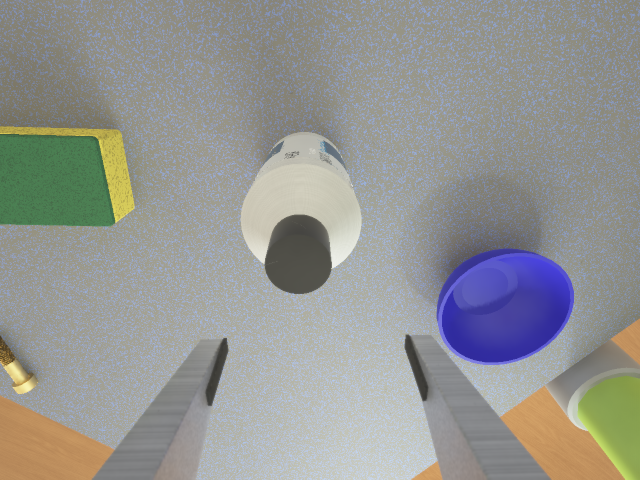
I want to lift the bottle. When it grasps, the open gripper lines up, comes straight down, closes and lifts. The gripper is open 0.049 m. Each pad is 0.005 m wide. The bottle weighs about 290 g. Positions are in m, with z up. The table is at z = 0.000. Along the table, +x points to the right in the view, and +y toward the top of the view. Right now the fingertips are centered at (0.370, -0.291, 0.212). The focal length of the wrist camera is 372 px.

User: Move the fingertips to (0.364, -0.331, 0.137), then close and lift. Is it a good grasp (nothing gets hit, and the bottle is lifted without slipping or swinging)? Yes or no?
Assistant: No

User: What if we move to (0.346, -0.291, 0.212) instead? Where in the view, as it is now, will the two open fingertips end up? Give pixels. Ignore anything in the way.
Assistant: (137, 345) and (316, 341)

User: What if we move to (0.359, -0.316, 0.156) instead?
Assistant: (234, 305) and (345, 303)

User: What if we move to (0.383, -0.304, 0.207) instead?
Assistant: (276, 364) and (437, 361)

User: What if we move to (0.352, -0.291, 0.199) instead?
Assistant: (177, 316) and (336, 313)

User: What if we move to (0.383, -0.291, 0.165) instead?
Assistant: (284, 263) and (408, 261)

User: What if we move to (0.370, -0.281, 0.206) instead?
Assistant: (228, 300) and (403, 297)

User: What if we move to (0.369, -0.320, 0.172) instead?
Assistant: (252, 335) and (372, 333)

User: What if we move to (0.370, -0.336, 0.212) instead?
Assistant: (241, 453) and (392, 450)
